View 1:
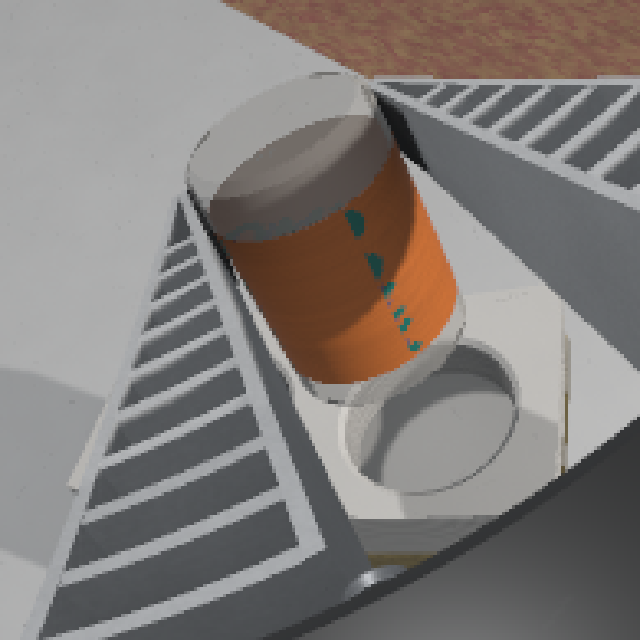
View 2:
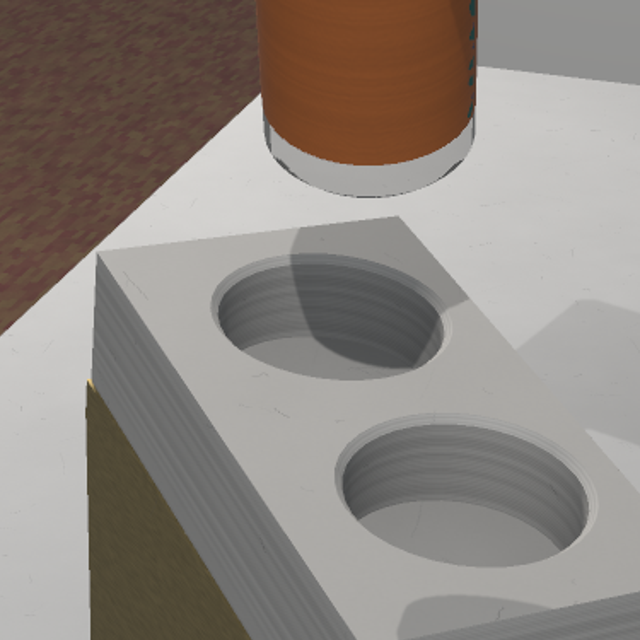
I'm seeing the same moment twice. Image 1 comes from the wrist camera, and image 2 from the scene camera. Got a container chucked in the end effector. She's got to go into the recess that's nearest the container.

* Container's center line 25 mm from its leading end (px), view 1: (341, 259)
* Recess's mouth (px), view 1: (427, 412)
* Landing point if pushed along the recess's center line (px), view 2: (349, 320)
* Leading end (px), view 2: (370, 137)
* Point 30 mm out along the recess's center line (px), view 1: (405, 351)
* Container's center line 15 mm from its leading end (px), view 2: (368, 67)
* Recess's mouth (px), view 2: (332, 314)
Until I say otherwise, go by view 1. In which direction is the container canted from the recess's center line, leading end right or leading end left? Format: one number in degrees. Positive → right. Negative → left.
3
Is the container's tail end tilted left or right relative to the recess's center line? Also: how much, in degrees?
3° left
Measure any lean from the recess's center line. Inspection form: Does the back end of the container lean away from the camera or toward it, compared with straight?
The back end leans 14° away from the camera.
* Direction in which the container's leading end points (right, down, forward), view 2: [-0.03, 0.67, 0.74]
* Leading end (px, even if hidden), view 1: (383, 343)
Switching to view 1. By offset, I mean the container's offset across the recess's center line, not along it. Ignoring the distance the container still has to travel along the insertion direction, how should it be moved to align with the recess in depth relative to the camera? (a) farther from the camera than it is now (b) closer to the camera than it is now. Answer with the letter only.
a
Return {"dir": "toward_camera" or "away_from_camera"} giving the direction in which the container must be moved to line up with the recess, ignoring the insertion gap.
{"dir": "away_from_camera"}
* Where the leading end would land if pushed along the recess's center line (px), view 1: (414, 420)
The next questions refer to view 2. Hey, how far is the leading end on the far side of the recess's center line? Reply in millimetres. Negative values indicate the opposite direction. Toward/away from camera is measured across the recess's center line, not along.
-1.6
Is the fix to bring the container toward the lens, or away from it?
Away from the lens, 1.6 mm.
